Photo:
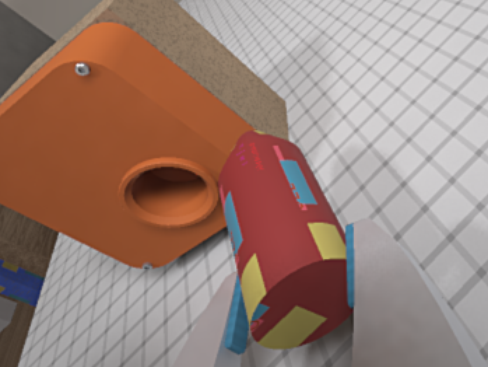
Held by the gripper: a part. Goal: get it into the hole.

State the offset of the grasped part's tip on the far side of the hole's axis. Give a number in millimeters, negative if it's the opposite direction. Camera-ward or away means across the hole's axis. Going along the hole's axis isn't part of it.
-33.1
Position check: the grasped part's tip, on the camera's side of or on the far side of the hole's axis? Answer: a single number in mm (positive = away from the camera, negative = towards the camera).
-33.1
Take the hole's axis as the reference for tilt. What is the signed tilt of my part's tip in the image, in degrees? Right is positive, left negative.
-13°
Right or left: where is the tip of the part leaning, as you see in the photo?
left
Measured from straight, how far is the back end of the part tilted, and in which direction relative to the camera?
8°, toward the camera
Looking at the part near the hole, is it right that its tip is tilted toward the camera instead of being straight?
No
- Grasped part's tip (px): (251, 142)
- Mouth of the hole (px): (169, 197)
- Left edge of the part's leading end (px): (236, 143)
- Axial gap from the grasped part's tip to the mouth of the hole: 2.6 mm
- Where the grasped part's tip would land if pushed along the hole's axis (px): (251, 137)
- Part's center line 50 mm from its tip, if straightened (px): (246, 294)
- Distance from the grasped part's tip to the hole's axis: 41.8 mm
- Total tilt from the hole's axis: 15°
